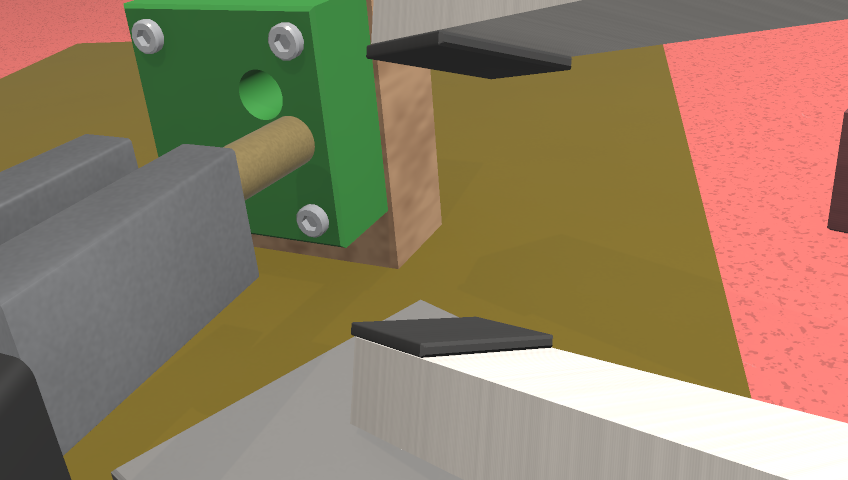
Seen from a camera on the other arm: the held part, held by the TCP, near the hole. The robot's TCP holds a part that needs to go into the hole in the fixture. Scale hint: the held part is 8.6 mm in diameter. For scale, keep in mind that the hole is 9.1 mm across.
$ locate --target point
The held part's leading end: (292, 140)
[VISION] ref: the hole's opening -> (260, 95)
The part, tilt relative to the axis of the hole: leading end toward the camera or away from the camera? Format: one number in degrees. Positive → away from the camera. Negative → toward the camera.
-1
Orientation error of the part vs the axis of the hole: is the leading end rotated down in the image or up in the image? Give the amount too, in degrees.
down, 2°
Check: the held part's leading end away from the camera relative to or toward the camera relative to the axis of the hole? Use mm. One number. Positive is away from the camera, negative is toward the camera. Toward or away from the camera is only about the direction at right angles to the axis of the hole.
-6.3
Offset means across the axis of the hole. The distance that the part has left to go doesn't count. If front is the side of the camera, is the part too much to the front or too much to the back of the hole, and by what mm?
Too much to the front, 6.3 mm.
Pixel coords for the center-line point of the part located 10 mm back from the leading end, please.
(257, 160)
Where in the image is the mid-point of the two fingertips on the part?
(170, 205)
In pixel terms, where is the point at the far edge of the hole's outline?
(243, 105)
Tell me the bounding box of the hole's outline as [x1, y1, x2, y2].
[238, 69, 282, 119]
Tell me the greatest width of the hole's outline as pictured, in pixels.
53 px
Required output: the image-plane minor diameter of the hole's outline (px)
40 px
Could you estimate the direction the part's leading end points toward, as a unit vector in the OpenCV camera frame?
[0.44, -0.41, 0.80]
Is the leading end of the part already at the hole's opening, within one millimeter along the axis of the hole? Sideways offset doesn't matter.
no
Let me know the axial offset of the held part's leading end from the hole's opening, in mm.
6.3 mm
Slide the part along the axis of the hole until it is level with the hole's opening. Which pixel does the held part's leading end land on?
(312, 128)
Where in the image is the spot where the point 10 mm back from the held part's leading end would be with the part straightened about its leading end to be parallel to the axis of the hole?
(258, 162)
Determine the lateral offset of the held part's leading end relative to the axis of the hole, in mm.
11.2 mm
